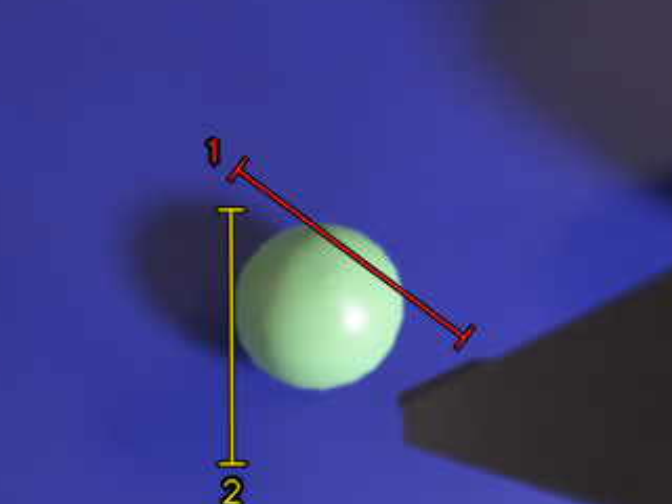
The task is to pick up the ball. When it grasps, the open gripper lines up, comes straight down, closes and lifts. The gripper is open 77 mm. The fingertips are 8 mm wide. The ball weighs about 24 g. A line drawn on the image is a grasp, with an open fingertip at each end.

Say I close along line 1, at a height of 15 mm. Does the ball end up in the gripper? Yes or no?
No
